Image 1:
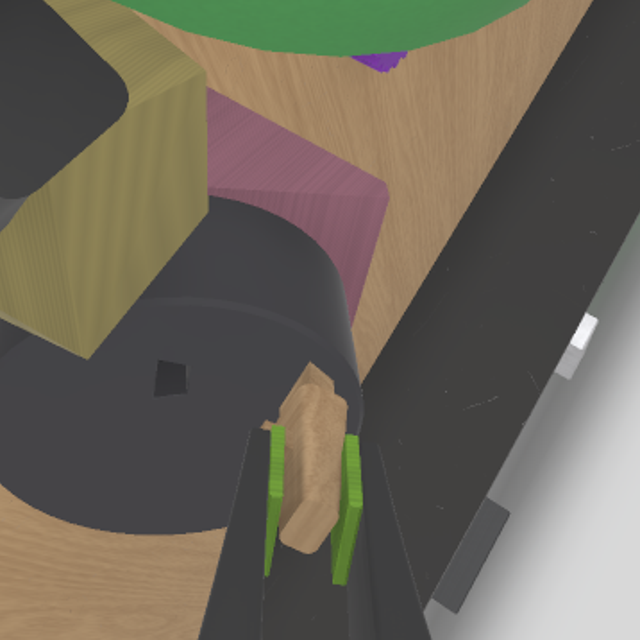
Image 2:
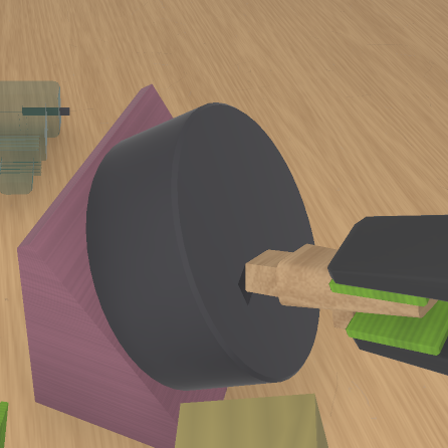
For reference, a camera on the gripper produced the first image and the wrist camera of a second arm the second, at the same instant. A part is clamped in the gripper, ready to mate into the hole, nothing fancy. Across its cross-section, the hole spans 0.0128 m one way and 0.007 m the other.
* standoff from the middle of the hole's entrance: 21 mm
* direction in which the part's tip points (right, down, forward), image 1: [-0.01, -0.34, 0.94]
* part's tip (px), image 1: (308, 389)
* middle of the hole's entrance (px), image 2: (248, 282)

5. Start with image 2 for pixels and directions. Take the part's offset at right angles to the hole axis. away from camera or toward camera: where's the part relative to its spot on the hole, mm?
toward camera, 34 mm
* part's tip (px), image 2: (258, 268)
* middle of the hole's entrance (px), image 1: (172, 380)

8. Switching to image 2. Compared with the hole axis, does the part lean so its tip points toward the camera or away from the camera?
away

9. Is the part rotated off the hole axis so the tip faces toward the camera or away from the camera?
away

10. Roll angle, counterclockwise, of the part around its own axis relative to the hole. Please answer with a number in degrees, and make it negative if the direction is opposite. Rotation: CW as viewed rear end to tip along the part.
-21

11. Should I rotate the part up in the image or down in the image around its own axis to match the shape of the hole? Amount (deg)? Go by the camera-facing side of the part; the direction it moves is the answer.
down, 21°
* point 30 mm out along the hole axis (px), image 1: (172, 508)
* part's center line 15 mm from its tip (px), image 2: (320, 277)
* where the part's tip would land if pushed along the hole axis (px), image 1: (298, 302)
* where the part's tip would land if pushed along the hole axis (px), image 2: (179, 286)
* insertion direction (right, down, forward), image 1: [-0.11, -0.63, 0.77]
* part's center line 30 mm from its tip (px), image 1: (308, 499)
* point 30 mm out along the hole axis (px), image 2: (350, 260)
